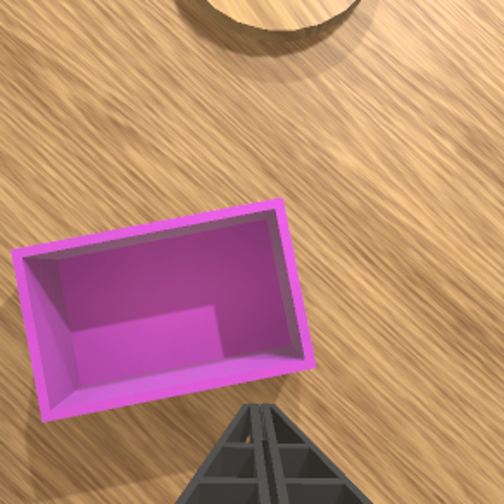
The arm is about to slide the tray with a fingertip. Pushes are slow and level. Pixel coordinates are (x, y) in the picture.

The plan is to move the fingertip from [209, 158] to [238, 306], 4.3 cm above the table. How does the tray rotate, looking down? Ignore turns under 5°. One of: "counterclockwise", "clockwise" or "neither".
clockwise
